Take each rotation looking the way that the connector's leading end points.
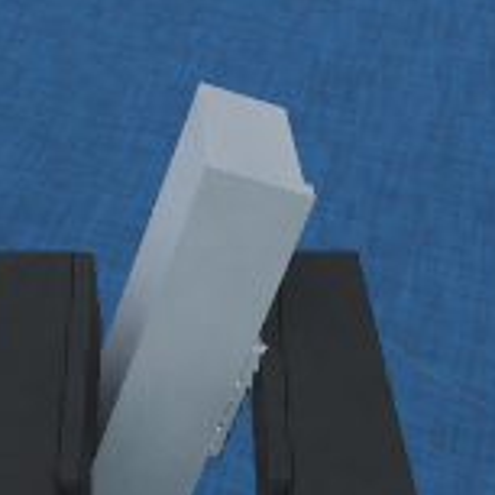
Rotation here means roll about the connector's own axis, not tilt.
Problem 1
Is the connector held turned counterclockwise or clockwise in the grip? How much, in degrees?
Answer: 18.4 degrees clockwise

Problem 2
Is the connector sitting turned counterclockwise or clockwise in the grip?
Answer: clockwise
